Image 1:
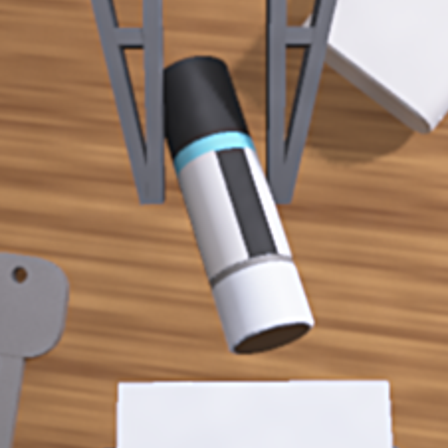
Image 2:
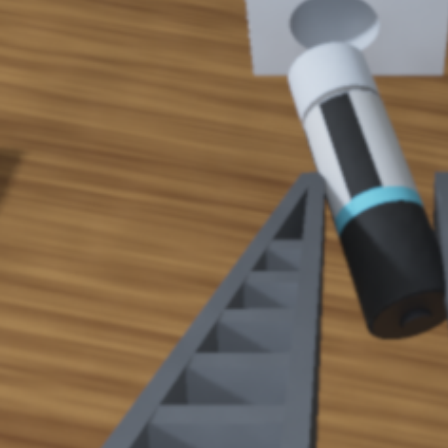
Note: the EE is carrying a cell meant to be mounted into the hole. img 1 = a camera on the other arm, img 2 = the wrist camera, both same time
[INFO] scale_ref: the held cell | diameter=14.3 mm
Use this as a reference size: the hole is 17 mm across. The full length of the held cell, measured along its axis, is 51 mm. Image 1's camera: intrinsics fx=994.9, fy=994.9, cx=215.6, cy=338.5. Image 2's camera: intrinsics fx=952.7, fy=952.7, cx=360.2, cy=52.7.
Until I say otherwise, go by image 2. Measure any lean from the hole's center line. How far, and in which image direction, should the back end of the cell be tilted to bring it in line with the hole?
16° to the left
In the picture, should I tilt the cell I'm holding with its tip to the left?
No
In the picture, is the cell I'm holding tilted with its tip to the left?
Yes
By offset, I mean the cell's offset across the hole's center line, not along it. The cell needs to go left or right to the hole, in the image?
Right
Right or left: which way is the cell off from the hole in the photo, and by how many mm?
Left, 1.2 mm
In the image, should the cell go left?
No
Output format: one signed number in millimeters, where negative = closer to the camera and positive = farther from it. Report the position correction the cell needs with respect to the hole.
1.0
